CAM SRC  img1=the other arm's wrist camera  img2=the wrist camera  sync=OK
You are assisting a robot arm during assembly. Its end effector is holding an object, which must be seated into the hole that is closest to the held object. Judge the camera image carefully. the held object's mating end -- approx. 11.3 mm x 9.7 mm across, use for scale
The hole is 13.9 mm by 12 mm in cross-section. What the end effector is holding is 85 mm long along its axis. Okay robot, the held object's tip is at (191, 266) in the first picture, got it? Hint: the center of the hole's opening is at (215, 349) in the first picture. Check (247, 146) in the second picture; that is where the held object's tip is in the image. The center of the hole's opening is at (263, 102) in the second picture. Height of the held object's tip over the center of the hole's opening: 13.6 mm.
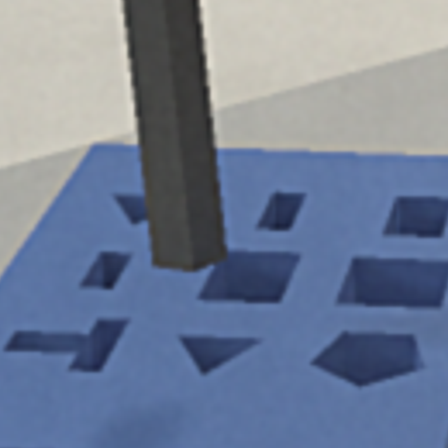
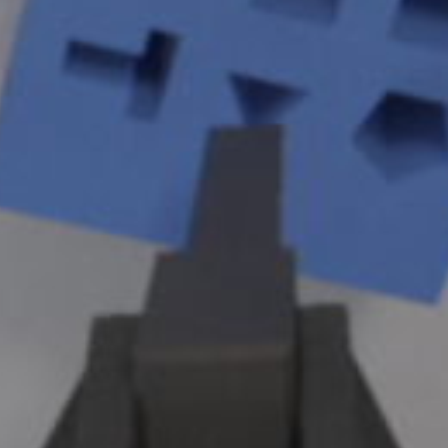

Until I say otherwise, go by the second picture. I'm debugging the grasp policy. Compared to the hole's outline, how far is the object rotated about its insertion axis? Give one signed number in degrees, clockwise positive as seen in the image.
-18°
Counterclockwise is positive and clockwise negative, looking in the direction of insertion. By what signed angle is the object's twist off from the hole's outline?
+18°
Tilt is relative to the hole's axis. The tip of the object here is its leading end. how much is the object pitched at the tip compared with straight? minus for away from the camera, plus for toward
-18°
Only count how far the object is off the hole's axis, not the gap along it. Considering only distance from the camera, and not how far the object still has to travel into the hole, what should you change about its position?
Move it farther from the camera
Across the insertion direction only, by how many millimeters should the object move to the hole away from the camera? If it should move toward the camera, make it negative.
+1.4 mm
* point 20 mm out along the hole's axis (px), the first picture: (205, 230)
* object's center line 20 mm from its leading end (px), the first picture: (176, 132)
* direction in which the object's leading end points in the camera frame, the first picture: [0.08, 0.98, 0.20]
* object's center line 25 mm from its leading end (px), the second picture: (240, 205)
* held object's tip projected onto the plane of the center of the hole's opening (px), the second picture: (247, 94)
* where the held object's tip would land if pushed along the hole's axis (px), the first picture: (198, 346)
